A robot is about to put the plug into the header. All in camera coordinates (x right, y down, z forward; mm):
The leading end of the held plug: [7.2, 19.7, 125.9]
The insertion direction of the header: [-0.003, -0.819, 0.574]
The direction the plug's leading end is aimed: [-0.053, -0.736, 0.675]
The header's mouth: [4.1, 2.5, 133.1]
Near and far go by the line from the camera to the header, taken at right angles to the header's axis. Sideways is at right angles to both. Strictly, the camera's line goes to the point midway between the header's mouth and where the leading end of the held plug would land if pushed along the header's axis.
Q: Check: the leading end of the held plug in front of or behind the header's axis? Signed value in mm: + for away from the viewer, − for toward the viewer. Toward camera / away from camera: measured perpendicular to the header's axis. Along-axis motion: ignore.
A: 4.2
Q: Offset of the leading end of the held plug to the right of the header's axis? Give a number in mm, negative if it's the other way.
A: 2.8
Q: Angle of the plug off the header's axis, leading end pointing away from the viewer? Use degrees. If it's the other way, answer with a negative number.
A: 7
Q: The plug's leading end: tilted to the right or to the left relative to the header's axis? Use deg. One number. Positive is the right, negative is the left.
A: -3
